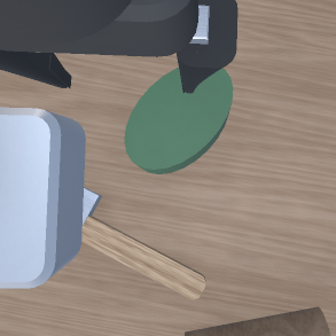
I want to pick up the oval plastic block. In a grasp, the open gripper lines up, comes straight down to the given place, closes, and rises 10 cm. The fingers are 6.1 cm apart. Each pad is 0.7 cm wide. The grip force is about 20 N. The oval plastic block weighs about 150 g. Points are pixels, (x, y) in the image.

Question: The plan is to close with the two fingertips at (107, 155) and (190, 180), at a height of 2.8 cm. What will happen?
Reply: A finger catches its edge, and pushes it aside.
